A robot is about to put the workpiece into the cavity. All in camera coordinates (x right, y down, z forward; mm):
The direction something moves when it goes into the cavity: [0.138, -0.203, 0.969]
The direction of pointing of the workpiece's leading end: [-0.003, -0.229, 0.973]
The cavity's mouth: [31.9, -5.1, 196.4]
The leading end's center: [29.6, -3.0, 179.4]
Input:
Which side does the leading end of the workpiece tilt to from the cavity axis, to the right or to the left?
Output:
Left

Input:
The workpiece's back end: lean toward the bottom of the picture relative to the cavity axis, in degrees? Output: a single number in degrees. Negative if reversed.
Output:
+1

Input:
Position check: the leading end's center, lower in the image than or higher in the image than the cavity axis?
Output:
Higher
